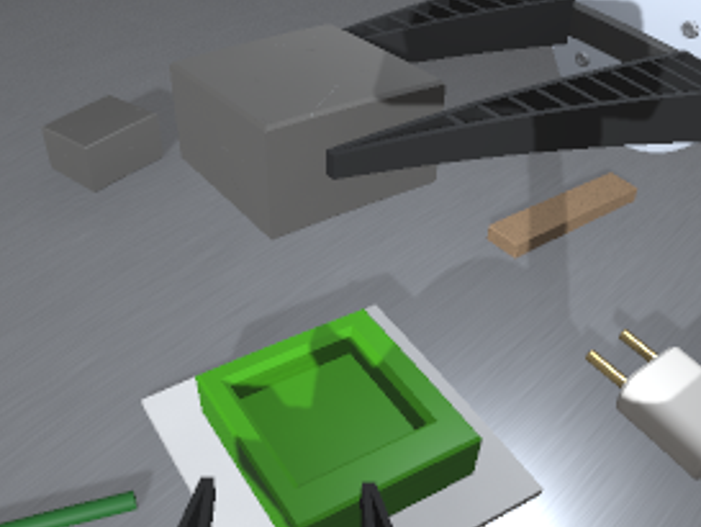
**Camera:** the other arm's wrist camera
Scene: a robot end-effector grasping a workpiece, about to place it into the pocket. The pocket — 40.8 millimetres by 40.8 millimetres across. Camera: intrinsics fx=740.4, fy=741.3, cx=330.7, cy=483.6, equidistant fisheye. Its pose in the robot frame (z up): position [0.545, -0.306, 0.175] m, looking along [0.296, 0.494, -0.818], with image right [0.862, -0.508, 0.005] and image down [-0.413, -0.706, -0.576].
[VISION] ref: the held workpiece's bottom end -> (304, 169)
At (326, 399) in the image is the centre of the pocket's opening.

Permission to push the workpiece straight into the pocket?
No. Roll the workpiece 3° clockwise, as seen from its top. Move the workpiece 4.7 mm right and 3.9 mm towards the camera. Then slide it straight in.
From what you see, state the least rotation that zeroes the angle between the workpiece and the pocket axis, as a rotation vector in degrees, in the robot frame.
[0, 0, 0]
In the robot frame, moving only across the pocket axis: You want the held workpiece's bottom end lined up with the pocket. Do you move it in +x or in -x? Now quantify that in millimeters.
+x, 2.2 mm
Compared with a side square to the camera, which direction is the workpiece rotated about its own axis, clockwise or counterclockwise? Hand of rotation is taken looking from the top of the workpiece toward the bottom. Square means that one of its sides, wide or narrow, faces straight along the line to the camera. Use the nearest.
Counterclockwise
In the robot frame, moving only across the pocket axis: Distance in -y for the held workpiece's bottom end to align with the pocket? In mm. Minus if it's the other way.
5.7
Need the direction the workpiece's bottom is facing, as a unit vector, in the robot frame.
[0.00, 0.00, -1.00]
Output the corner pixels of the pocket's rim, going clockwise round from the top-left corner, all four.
(229, 380), (350, 331), (428, 419), (298, 480)
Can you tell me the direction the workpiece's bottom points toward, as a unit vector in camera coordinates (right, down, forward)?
[0.00, 0.58, 0.82]
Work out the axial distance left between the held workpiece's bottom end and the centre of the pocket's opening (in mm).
71.3 mm
